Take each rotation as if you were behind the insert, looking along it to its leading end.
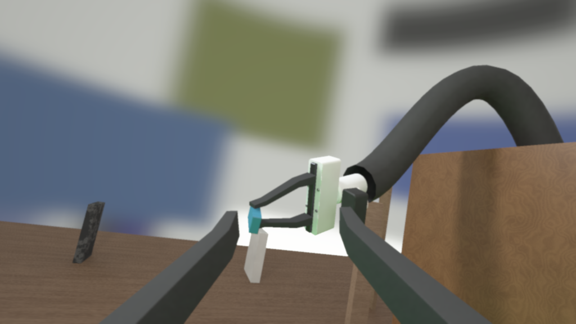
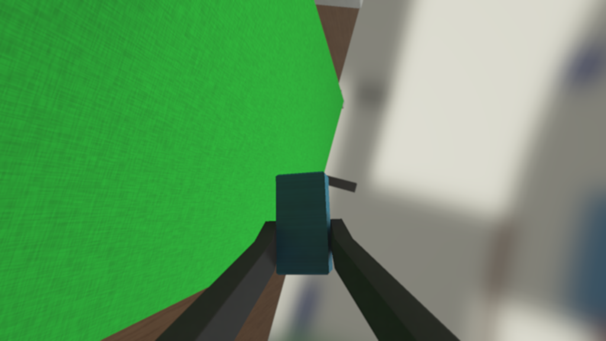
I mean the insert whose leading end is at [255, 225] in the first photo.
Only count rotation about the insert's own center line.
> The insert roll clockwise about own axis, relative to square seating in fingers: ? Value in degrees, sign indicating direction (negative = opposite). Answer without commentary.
-12.0
